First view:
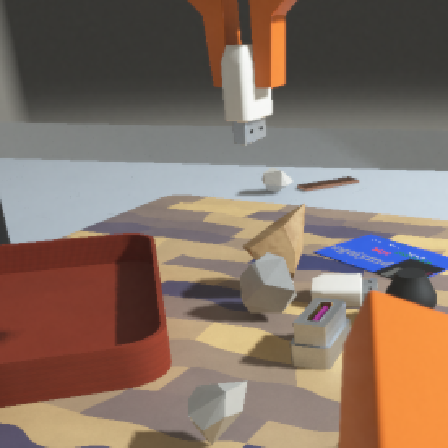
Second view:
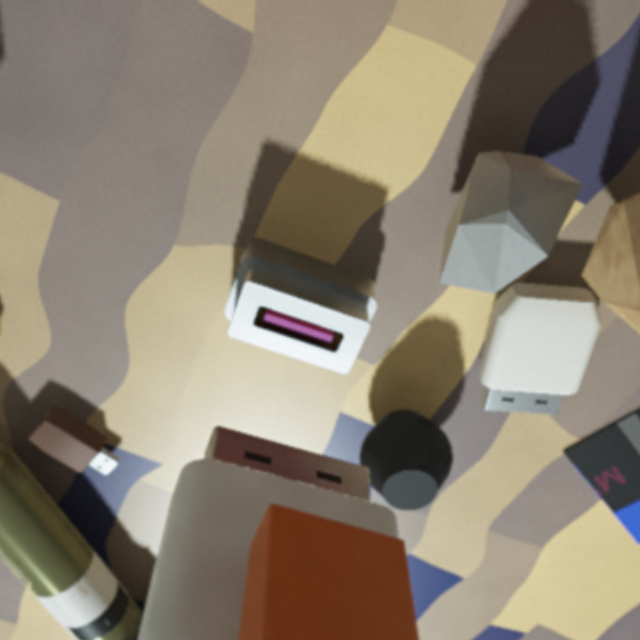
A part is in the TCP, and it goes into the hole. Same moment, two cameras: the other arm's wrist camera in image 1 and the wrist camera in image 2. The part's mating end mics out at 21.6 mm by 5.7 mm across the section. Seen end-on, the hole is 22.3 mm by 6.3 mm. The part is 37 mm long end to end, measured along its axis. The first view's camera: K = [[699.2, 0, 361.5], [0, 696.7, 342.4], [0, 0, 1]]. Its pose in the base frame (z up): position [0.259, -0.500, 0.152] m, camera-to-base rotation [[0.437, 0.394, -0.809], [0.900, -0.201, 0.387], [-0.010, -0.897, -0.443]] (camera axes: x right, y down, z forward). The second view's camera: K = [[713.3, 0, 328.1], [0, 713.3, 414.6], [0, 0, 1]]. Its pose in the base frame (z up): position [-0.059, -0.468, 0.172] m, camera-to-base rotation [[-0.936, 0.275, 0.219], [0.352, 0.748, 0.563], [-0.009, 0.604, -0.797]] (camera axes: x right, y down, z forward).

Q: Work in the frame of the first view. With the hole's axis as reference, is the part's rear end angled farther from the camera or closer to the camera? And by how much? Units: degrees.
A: Farther, 1°
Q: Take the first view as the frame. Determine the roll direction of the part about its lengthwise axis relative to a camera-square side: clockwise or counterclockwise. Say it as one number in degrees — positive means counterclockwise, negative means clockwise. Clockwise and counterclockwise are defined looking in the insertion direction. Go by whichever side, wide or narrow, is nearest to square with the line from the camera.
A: -24
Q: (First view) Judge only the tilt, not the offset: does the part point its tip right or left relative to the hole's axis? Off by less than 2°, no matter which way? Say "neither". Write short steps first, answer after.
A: Tip at (250, 140)
30 mm back along its center line: (246, 63)
If it were straight, that would be at (244, 63)
The difference has a component of 1.5 px right
At about 2.52 px/mm, that's 1.5 / 2.52 = 0.6 mm
Its rear end leans asin(0.6 / 30) = 1° that way, so its tip points left
Final answer: neither
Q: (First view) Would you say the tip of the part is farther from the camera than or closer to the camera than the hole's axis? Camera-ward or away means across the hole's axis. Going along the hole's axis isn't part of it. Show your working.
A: The first view: tip at (250, 140), hole at (320, 311)
The second view: tip at (287, 460), hole at (298, 329)
Let g be the gap along the axis, d the offset away from the first view's camera, and s the offset to the right in the first view
s ≈ -26.0 mm
In the first view it looks 72.9 mm out along the axis: 0.92 g + 0.4 d + 0.02 s = 72.9
In the second view it looks 0.0 mm across the axis (right is positive): 0.99 d + 0.12 s = 0.0
Solving: g = 78.4 mm, d = 3.2 mm
Final answer: Farther
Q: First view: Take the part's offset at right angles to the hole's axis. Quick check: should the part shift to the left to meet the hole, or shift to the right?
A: It should shift to the right.
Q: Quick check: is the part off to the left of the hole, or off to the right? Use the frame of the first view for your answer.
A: It's off to the left.
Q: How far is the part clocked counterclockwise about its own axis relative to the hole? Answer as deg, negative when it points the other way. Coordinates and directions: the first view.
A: 0
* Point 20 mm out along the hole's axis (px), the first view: (318, 271)
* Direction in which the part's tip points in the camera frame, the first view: [-0.01, 0.91, 0.42]
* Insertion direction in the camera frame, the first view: [0.01, 0.90, 0.44]
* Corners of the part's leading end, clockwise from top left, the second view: (214, 422), (371, 466), (354, 495), (203, 454)
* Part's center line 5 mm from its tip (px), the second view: (286, 486)
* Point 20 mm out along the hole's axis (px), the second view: (294, 375)
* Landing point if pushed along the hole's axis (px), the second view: (307, 227)
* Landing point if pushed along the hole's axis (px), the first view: (264, 311)
